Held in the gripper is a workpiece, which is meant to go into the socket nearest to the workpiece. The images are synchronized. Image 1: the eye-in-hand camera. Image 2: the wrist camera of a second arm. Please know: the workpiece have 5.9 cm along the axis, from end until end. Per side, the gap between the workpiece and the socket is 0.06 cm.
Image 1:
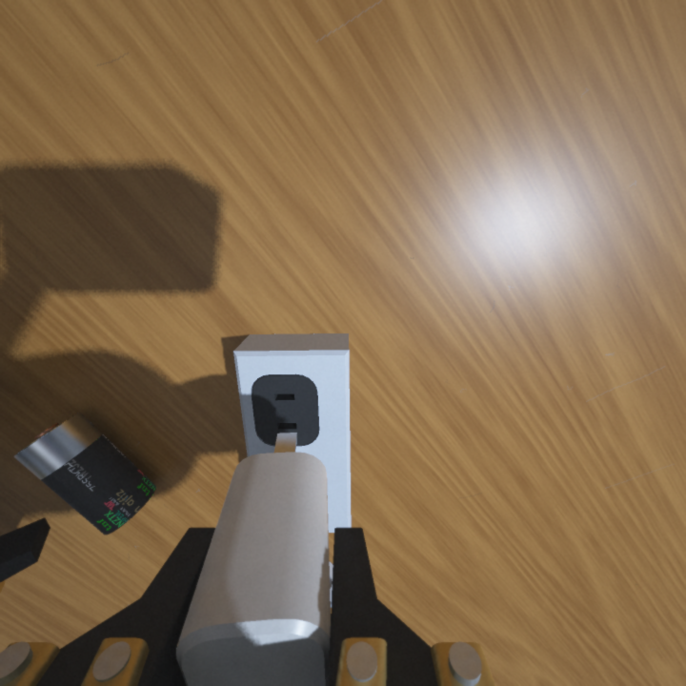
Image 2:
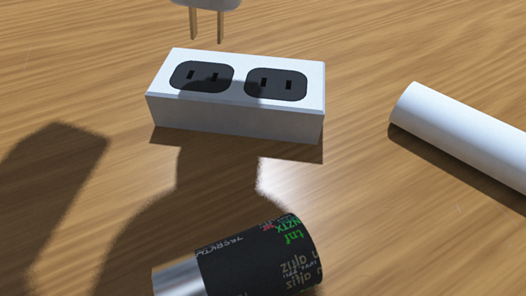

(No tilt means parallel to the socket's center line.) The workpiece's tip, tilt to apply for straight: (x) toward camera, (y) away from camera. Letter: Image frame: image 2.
y
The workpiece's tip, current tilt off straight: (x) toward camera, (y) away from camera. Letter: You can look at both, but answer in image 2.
x
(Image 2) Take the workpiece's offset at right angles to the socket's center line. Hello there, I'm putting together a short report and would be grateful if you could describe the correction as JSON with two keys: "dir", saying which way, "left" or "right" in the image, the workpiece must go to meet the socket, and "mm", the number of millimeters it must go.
{"dir": "left", "mm": 4.8}
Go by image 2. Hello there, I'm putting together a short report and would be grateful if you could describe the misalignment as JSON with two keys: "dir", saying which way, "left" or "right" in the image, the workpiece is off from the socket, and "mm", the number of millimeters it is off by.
{"dir": "right", "mm": 4.8}
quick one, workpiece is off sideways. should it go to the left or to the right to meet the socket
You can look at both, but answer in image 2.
to the left
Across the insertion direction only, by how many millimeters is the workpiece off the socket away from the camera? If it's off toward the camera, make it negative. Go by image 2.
+2.6 mm
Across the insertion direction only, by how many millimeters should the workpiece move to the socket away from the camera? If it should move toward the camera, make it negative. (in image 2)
-2.6 mm
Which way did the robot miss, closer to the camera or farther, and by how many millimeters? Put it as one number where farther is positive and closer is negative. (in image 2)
+2.6 mm
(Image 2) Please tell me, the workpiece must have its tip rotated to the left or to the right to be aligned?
To the right.
